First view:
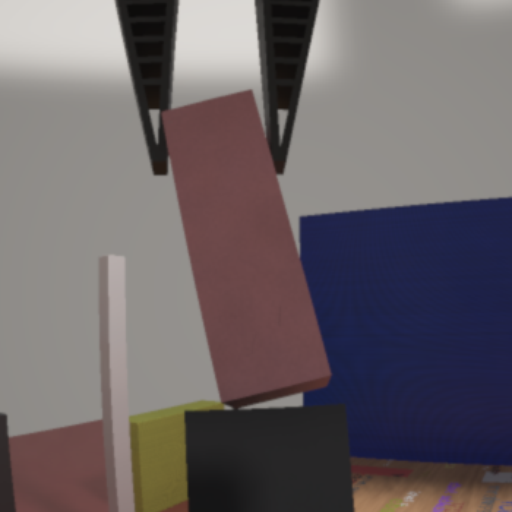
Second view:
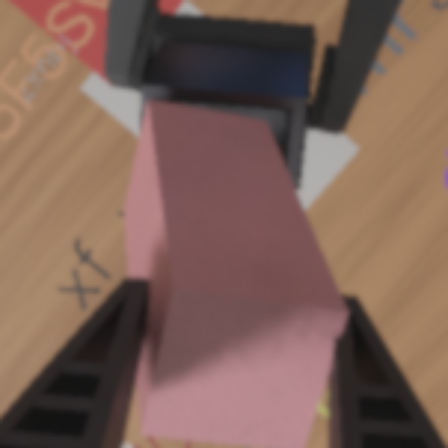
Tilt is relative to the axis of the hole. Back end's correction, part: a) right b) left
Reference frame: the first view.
a
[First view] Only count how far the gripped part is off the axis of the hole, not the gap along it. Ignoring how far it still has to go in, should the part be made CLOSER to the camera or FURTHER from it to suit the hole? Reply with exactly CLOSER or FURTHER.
FURTHER
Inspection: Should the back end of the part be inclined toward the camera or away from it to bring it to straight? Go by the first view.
The back end should be inclined 4.2° away from the camera.
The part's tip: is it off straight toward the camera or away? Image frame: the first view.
Away, by 4.2°.
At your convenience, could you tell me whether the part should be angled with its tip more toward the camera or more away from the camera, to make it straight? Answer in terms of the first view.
Toward
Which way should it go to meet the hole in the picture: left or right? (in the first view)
Left
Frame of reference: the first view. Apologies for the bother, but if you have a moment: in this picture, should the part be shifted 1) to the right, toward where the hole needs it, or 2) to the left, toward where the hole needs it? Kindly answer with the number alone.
2
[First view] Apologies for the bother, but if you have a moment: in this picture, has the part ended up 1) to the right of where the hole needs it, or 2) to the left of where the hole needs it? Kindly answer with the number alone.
1
